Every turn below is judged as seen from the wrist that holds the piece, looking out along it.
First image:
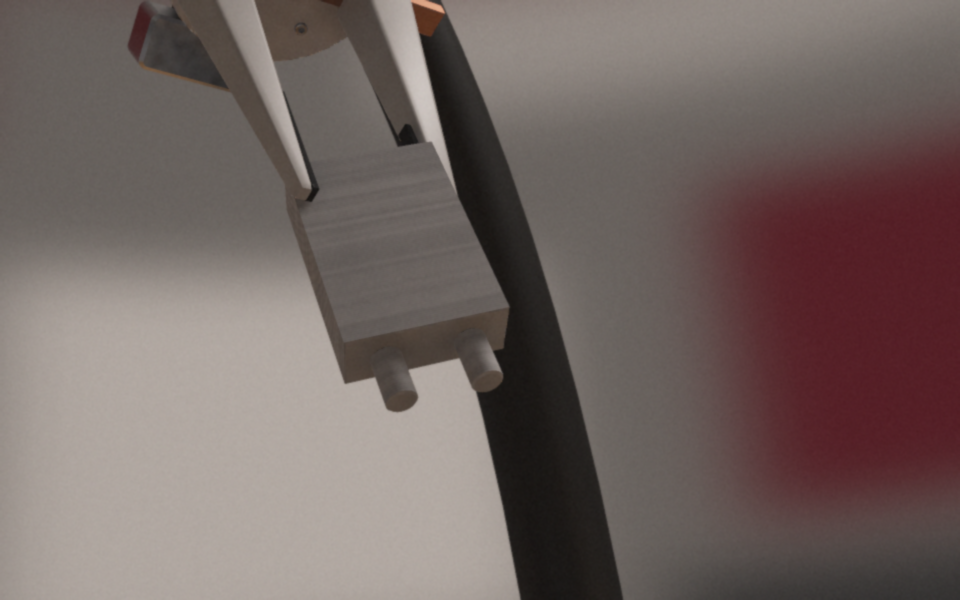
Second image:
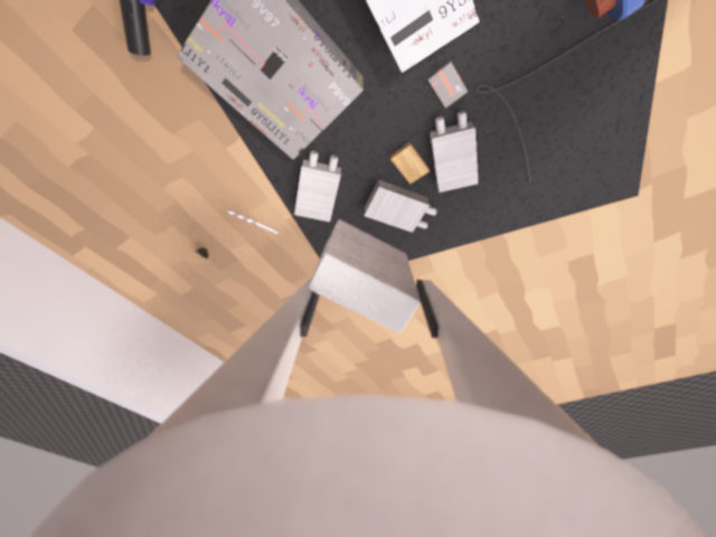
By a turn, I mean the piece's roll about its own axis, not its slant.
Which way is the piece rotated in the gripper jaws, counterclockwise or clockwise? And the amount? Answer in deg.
Clockwise, 27.9 degrees
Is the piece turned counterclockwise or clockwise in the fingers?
Clockwise
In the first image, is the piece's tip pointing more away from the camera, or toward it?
Toward
